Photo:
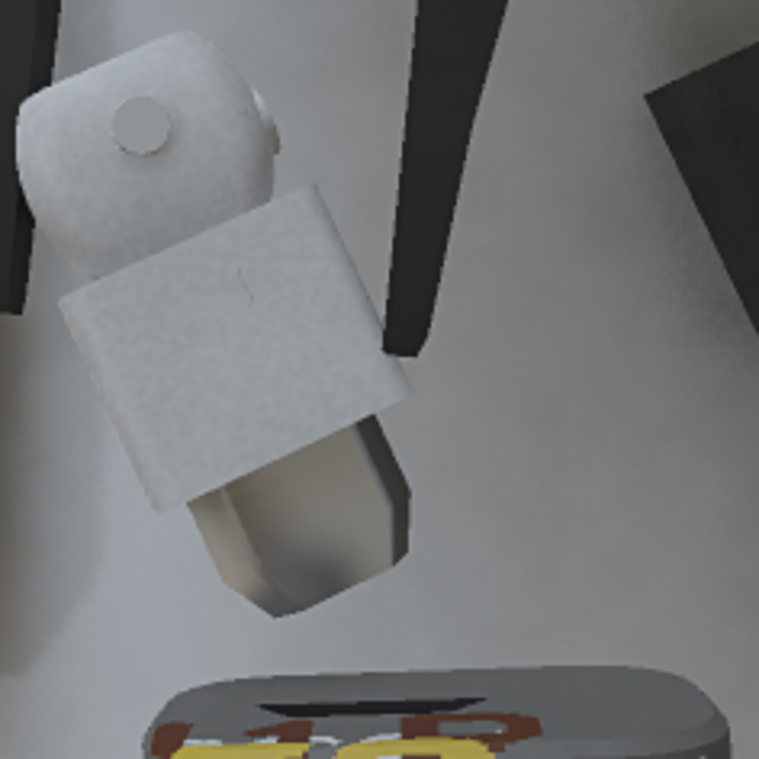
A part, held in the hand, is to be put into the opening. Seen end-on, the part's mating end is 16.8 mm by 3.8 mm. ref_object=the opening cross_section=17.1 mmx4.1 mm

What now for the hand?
Swing the part's tail end 21° right, pivoting on its tip. Twist it 15° clockwise, as seen from its tail end. Shift the part 1.2 mm right and 7.2 mm closer to the camera. Then push it straight in.
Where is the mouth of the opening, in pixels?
(369, 708)
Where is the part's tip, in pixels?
(344, 587)
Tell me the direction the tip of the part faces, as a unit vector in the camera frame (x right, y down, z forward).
[0.42, 0.91, -0.05]
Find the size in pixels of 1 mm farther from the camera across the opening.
3.4
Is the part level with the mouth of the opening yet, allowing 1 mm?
no
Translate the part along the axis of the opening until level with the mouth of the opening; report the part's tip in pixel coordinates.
(352, 686)
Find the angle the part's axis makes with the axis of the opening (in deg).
21
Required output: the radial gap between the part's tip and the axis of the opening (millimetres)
7.3
